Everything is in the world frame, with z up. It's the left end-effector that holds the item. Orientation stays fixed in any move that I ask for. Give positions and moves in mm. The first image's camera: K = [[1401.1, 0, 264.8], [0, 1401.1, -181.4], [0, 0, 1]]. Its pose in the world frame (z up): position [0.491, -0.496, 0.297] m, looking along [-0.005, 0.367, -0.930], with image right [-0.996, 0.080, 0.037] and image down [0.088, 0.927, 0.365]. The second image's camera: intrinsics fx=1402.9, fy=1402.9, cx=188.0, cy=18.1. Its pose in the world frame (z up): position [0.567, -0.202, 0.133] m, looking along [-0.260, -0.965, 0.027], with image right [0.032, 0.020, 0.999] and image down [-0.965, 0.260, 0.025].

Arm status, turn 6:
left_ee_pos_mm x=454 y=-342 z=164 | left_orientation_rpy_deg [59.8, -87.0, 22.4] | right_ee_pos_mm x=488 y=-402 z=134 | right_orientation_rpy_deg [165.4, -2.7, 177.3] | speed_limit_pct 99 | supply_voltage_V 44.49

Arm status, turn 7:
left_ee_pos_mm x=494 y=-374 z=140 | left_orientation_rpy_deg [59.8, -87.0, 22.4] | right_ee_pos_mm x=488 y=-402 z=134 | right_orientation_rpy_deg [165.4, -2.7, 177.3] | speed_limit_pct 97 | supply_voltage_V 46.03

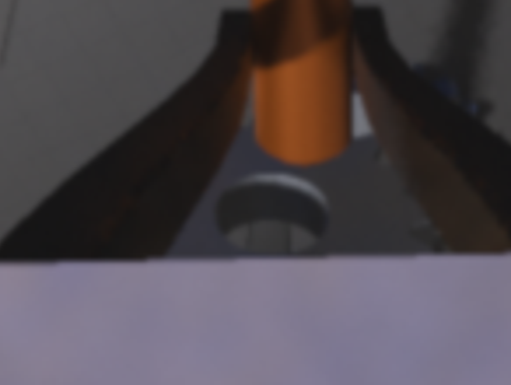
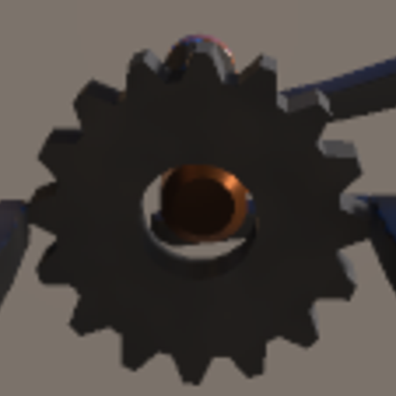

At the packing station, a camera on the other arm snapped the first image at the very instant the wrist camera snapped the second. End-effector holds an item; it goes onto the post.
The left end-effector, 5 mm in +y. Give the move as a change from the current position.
x=0 y=5 z=0
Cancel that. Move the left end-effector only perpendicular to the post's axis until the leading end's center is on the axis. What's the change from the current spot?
x=-5 y=0 z=1
